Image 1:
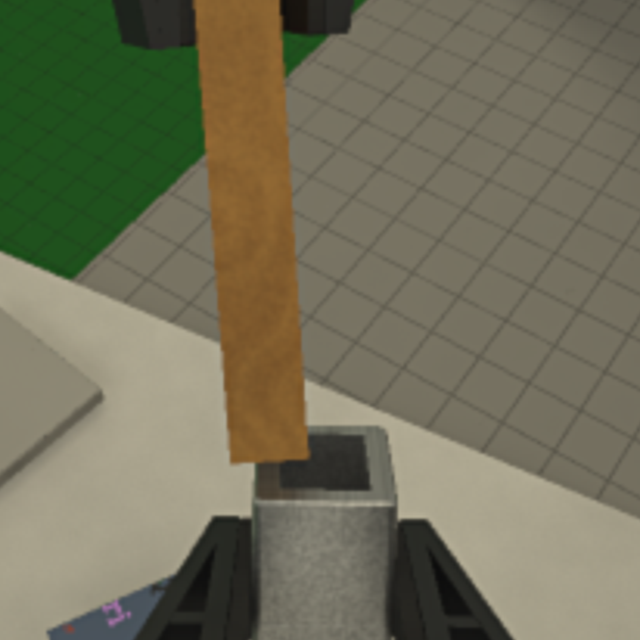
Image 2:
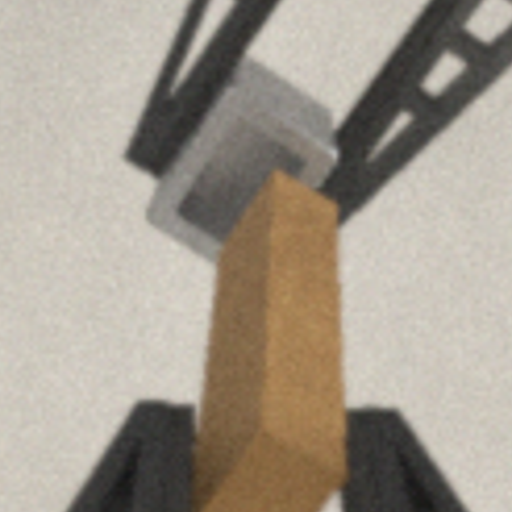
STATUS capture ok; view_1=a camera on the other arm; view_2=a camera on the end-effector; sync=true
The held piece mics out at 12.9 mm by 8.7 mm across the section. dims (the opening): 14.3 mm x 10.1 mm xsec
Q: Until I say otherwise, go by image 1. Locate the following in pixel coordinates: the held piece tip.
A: [269, 443]
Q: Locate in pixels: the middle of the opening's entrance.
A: [324, 460]
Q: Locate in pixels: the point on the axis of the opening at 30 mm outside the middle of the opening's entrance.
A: [330, 207]
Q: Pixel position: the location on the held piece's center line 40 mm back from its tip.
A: [244, 93]
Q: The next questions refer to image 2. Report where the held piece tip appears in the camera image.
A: [277, 228]
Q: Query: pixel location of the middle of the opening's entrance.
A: [240, 187]
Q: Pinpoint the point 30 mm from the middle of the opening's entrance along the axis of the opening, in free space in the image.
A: [230, 257]
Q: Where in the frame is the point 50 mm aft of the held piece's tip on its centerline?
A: [267, 456]
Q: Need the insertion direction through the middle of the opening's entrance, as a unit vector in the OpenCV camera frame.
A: [0.04, -0.20, 0.98]
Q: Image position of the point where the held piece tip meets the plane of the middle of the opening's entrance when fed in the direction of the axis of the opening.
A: [277, 225]
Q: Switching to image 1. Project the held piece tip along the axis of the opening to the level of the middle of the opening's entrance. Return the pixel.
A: [269, 454]
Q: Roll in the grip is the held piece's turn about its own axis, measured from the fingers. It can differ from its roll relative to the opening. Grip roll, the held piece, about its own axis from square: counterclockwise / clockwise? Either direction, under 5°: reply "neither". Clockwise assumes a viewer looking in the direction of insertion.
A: clockwise
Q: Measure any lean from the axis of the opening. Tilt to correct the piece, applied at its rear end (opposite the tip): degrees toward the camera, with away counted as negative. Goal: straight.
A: 8°
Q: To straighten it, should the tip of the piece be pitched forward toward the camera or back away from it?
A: The tip should be pitched back away from the camera.
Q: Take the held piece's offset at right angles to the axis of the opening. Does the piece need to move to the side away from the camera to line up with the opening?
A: No
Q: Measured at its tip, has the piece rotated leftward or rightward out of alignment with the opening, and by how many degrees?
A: Rightward, 5°
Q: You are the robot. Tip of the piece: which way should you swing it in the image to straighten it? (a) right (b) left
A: b
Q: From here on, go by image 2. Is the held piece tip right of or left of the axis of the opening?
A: right
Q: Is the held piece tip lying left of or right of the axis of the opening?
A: right
